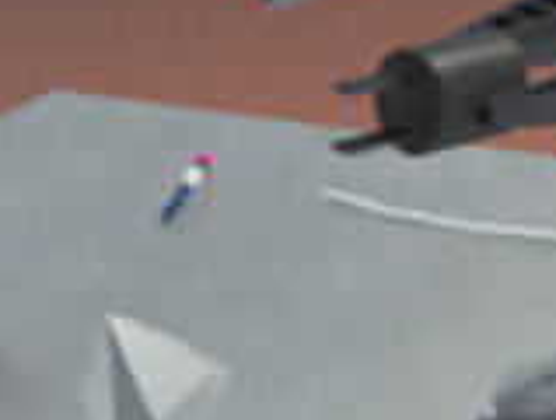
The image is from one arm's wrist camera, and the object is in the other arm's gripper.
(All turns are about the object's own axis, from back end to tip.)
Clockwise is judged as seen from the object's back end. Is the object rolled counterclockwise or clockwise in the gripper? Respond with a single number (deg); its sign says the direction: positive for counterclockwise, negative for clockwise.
-8

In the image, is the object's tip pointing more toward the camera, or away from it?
toward
